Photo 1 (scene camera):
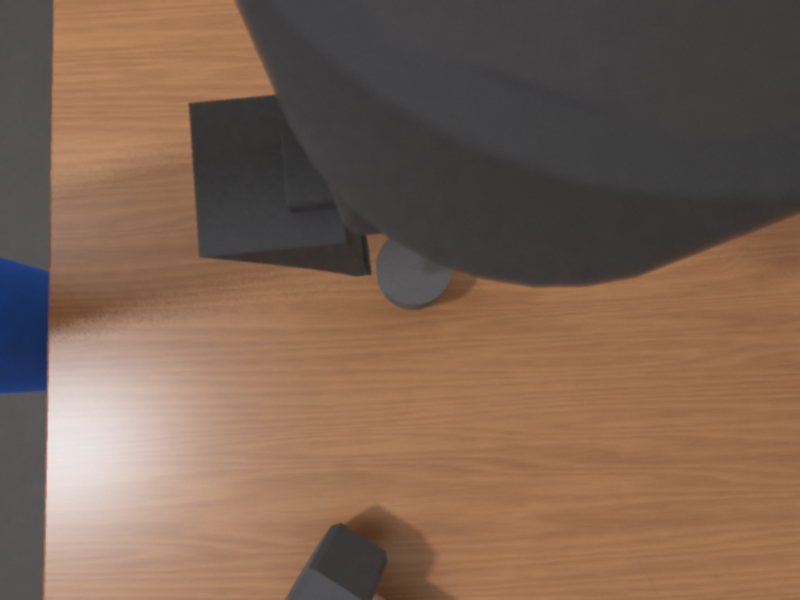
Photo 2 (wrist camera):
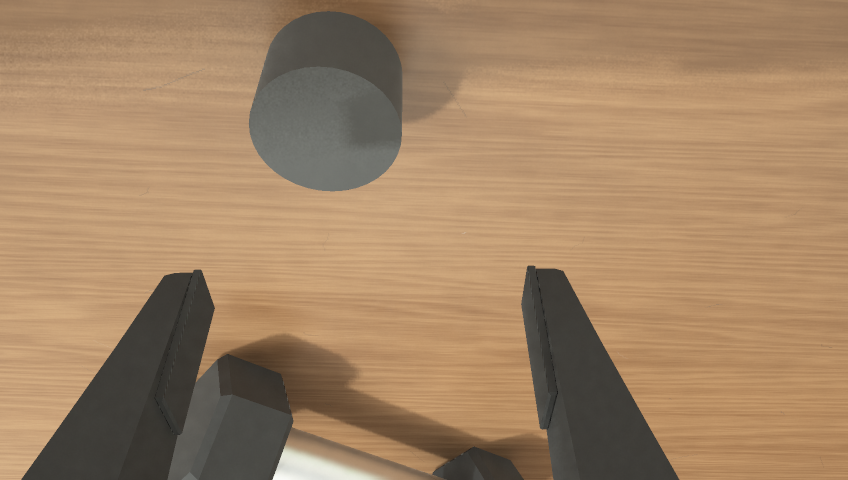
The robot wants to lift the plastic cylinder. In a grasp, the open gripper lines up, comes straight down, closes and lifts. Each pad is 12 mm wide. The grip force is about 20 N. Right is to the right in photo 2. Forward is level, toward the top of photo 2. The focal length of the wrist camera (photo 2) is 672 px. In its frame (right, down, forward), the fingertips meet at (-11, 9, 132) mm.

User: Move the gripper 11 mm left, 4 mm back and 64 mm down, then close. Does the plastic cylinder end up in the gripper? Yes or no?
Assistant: Yes

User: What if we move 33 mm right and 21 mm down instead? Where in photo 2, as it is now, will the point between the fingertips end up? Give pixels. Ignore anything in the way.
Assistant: (523, 211)

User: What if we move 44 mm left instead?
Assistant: (141, 289)

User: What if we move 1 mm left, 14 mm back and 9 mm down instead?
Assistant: (367, 297)

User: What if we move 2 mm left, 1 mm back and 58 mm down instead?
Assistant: (369, 117)

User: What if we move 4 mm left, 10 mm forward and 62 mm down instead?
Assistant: (357, 76)

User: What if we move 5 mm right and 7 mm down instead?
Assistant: (394, 260)

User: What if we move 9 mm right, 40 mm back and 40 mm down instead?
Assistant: (414, 273)

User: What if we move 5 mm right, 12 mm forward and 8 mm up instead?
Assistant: (390, 277)
